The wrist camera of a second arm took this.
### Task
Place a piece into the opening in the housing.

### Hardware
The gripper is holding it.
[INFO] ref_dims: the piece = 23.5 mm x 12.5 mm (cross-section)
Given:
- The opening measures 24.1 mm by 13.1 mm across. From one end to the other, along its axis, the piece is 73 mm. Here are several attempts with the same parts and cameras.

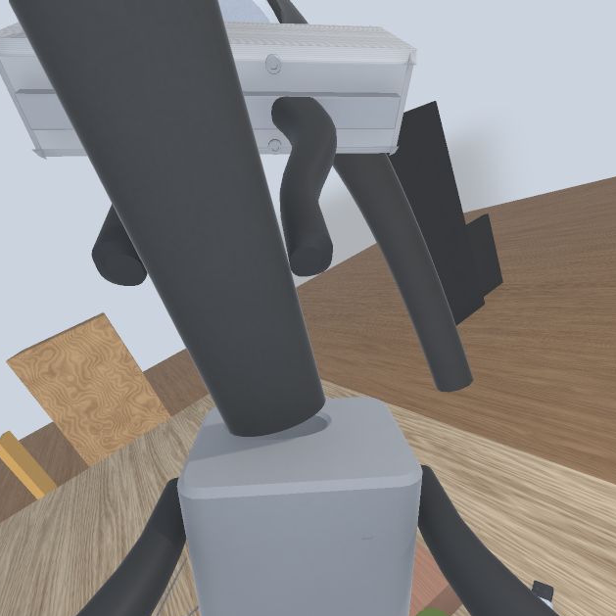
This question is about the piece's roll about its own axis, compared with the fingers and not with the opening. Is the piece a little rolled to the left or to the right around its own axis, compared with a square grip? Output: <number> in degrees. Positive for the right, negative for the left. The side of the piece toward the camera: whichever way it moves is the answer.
2
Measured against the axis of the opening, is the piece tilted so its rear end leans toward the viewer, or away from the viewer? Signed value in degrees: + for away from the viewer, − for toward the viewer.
-14
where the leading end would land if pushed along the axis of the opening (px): [277, 429]
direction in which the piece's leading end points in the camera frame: [0.22, 0.80, 0.56]

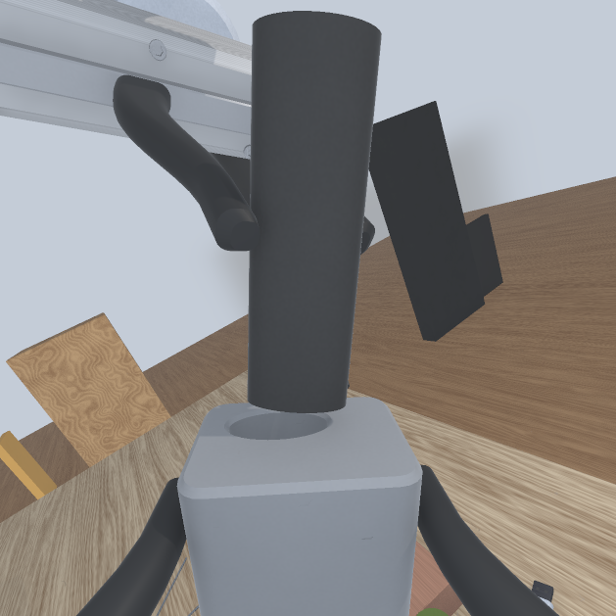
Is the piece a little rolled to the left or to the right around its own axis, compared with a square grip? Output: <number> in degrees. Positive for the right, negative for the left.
-28
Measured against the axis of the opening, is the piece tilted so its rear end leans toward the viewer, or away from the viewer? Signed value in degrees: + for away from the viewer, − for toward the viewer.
3
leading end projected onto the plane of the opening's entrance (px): [297, 421]
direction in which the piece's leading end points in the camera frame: [-0.06, 0.96, 0.28]

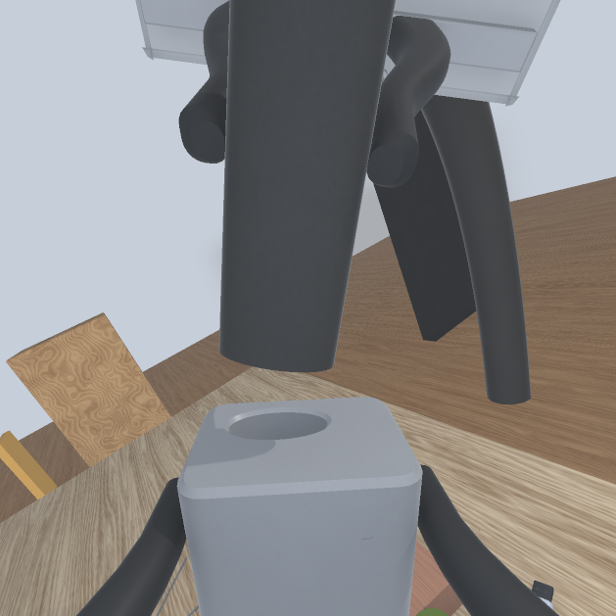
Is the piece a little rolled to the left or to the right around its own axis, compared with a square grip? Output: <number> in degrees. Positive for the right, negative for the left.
0
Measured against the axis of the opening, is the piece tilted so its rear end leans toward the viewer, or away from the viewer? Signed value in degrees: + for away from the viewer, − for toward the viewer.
-5
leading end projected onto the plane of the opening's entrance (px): [281, 441]
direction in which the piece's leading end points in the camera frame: [-0.12, 0.91, 0.39]

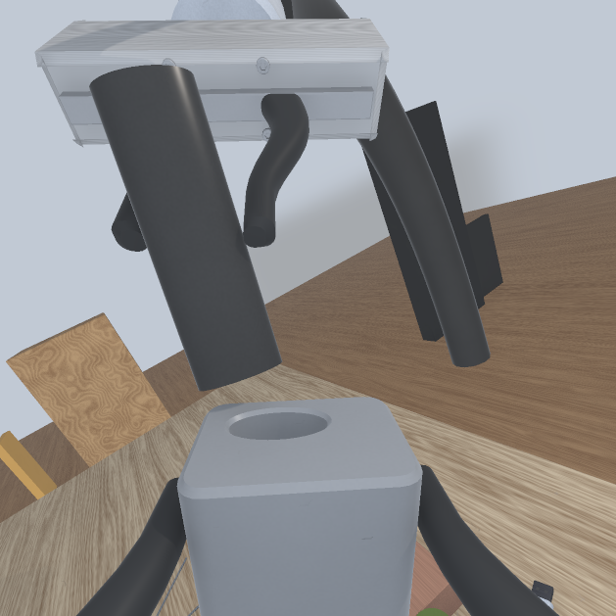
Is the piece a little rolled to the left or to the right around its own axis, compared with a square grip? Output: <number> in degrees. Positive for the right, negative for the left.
17
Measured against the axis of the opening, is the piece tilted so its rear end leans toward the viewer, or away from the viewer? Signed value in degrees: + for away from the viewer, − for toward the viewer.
10
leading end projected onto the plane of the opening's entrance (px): [244, 399]
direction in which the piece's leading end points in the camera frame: [0.28, 0.94, 0.19]

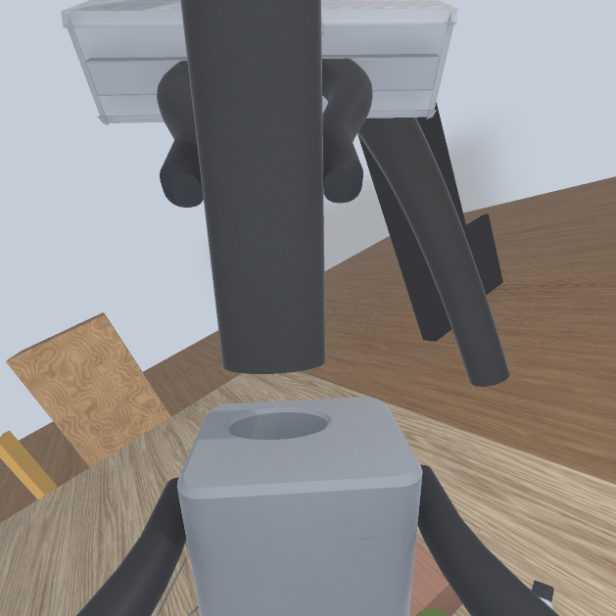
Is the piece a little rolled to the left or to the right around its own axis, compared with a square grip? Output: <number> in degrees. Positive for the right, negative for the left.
0
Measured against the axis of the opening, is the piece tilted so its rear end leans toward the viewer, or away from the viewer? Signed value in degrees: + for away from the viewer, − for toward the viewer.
0
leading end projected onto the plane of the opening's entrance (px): [278, 422]
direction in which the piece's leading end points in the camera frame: [0.03, 0.94, 0.34]

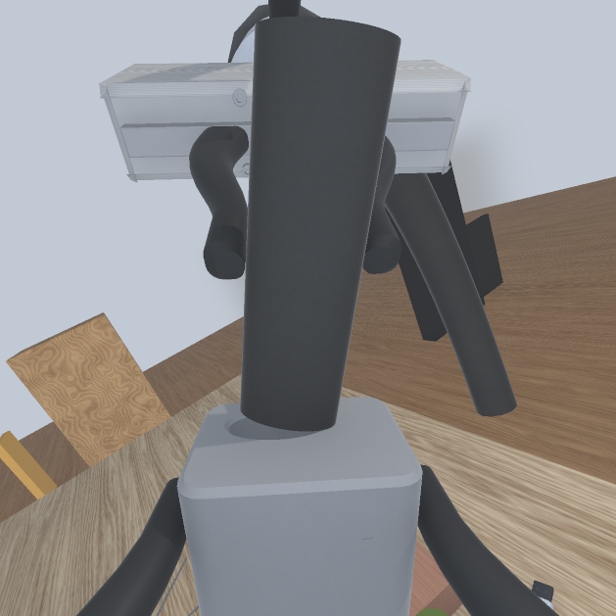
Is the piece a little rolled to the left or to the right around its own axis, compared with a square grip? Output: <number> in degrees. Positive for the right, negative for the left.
-10
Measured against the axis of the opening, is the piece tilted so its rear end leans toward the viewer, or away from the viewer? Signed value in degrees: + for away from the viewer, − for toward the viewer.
-6
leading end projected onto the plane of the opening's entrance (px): [288, 421]
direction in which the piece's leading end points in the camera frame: [-0.11, 0.90, 0.41]

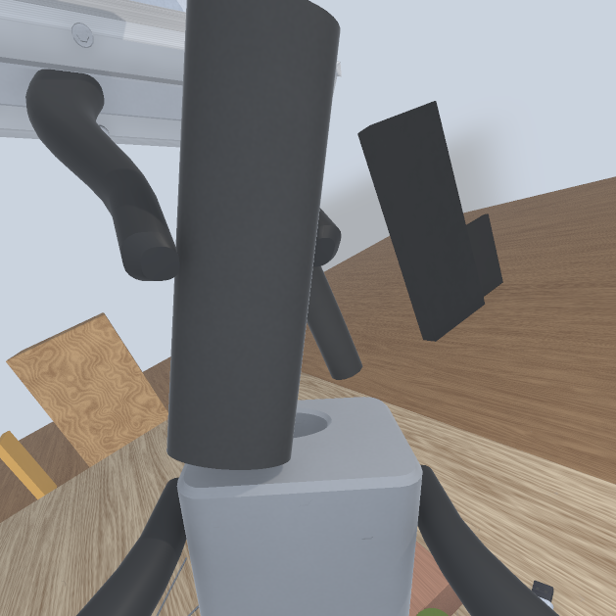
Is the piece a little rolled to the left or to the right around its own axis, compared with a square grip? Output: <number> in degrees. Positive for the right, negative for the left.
-22
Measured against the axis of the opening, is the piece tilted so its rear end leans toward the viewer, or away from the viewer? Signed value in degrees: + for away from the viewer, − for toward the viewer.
7
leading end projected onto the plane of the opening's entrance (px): [232, 471]
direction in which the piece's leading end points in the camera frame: [-0.11, 0.98, 0.19]

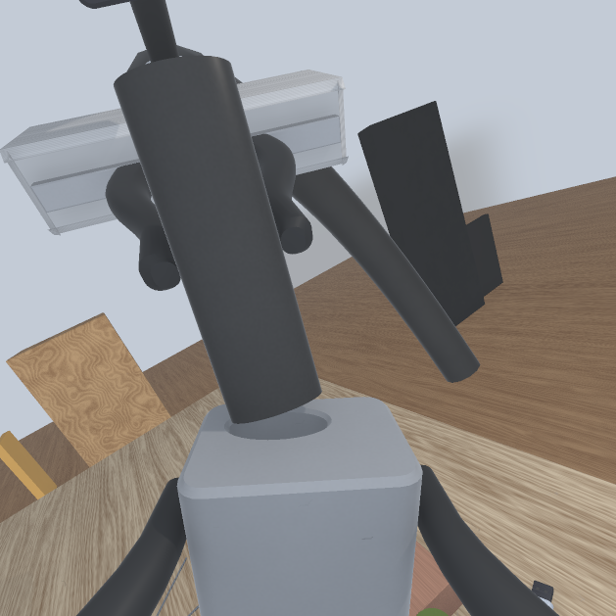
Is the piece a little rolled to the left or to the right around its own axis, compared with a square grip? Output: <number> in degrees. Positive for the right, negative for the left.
2
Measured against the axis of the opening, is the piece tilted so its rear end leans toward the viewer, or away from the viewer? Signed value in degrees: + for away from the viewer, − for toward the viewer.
7
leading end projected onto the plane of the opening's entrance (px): [278, 416]
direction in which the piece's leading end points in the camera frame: [0.26, 0.93, 0.24]
